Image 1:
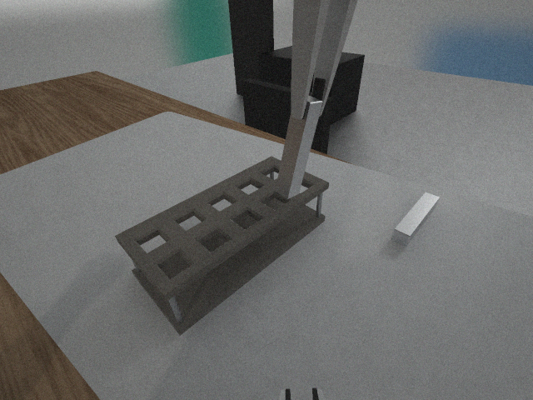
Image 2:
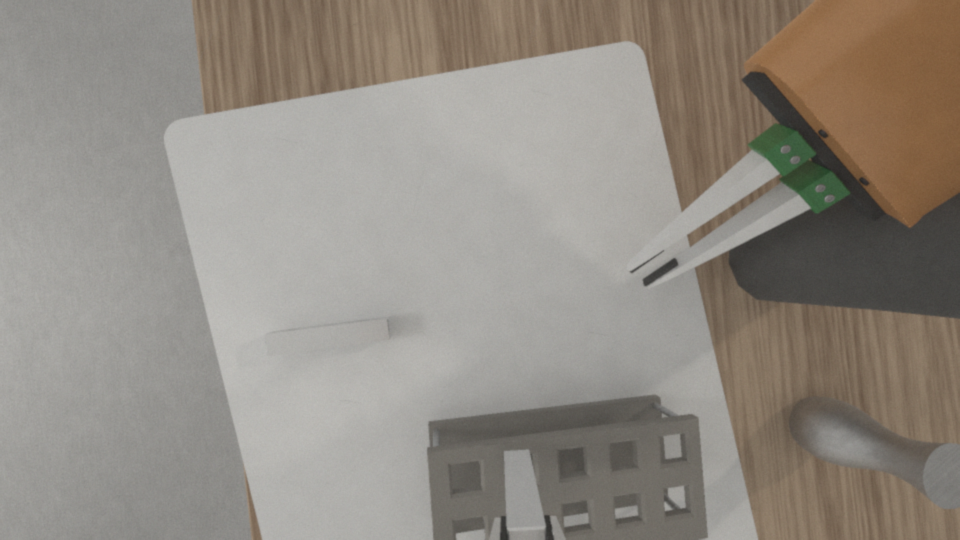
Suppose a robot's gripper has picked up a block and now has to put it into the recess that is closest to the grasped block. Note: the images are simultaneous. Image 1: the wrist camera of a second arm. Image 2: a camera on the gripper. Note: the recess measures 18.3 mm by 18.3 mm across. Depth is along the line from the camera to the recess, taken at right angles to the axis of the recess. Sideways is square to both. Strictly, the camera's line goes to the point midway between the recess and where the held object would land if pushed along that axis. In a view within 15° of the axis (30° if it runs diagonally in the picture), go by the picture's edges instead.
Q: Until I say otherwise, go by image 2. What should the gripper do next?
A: Tilt the block's rear end 6.7° right and 8.6° farther from the camera, pivoting on its tip. Shift the block 12.0 mm farther from the camera. Then guide it straight in.
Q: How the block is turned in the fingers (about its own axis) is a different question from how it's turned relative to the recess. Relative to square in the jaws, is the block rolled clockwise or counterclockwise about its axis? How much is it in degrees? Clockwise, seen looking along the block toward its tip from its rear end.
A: 0.6° counterclockwise
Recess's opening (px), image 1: (274, 200)
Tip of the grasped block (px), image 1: (286, 192)
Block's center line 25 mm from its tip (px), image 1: (292, 168)
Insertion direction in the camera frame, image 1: [0.03, 0.80, 0.60]
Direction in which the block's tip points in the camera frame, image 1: [-0.15, 0.81, 0.56]
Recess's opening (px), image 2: (521, 471)
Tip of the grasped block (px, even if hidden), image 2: (517, 463)
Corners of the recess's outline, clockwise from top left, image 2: (506, 458), (534, 454), (536, 483), (508, 487)
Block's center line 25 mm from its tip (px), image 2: (519, 481)
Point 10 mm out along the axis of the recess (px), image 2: (525, 479)
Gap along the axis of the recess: 11.2 mm
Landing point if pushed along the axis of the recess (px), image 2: (513, 454)
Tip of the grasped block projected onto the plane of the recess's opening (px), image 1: (286, 203)
